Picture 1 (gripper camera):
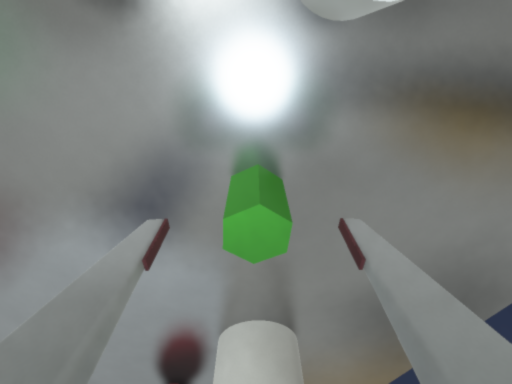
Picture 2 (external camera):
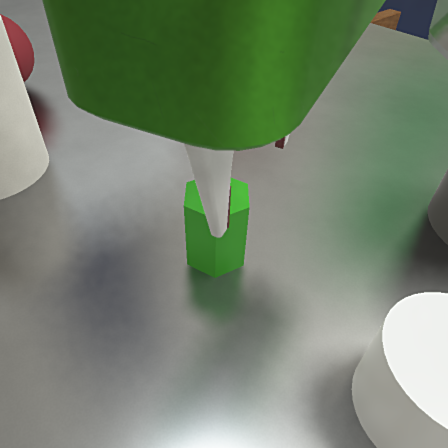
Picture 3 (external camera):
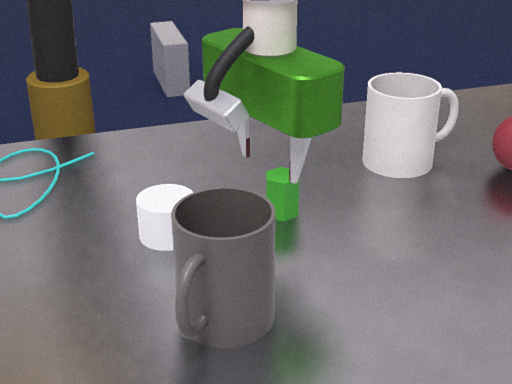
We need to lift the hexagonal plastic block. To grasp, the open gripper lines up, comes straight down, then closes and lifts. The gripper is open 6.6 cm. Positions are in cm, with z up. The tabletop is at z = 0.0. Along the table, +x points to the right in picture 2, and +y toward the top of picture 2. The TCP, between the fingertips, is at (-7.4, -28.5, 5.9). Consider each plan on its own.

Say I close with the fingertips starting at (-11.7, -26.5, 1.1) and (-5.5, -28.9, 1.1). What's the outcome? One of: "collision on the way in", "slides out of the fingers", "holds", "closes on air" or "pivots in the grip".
holds

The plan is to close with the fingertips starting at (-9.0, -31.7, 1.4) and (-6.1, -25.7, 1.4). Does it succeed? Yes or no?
No

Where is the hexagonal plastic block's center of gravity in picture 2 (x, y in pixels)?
(216, 225)

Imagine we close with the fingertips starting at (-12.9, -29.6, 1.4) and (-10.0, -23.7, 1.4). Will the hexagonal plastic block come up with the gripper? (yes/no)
no

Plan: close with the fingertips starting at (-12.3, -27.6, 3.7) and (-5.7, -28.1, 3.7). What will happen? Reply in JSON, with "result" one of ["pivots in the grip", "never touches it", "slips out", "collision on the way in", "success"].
{"result": "success"}

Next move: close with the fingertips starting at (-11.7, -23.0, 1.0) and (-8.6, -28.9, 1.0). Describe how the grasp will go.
A finger hits the hexagonal plastic block on the way in.
